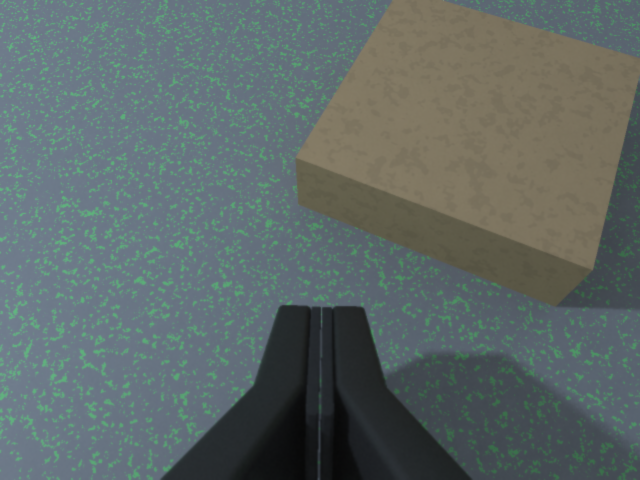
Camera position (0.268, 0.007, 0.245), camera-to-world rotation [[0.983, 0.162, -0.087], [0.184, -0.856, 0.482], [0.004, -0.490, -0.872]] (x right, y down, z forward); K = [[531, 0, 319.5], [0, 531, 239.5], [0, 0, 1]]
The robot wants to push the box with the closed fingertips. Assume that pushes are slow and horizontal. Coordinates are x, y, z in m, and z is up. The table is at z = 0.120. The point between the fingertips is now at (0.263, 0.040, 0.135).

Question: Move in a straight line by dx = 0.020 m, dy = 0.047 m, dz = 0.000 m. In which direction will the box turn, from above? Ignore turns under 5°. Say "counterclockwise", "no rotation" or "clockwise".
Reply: no rotation

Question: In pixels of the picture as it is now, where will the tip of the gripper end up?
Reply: (432, 186)

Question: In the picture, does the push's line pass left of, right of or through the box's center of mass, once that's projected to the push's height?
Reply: Through it
